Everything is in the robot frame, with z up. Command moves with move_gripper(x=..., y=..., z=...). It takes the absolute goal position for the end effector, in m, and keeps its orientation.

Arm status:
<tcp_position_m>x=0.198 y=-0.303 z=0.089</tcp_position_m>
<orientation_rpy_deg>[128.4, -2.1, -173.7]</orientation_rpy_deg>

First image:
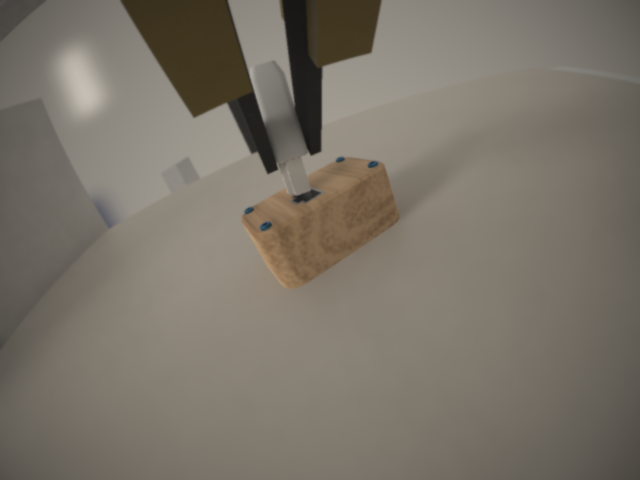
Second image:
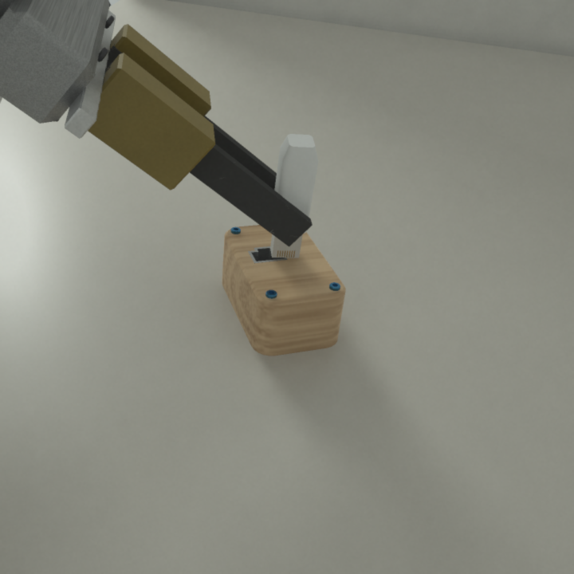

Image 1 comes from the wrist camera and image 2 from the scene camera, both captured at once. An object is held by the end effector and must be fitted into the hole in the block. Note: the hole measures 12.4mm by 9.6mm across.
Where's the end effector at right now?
x=0.198 y=-0.303 z=0.089
